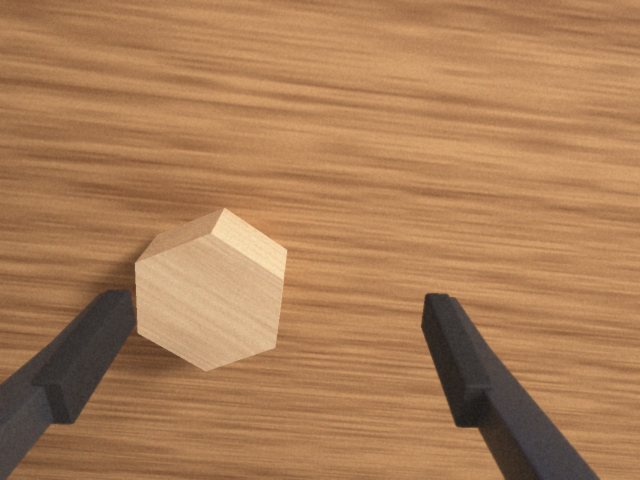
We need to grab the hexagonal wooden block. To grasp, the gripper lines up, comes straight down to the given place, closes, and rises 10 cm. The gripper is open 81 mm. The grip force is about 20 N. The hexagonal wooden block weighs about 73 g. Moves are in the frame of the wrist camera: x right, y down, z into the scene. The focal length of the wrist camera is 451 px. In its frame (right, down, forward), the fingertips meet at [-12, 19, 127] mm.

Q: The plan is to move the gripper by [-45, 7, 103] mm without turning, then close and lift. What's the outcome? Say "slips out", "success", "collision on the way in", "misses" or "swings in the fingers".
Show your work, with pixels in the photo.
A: Open fingertips: [127, 290] and [287, 292]
Their height above the table: 14 mm
Way in: clear.
The fingers overlap it by 18 mm from their tips.
Width at the pads: 67 mm
Once gripped, the pads press on it about 5° from head-on.
Weight: about 73 g
Center of mass: [215, 290], 3 mm horizontally from the middle of where it's gripped
The pads can hold that.
Answer: success
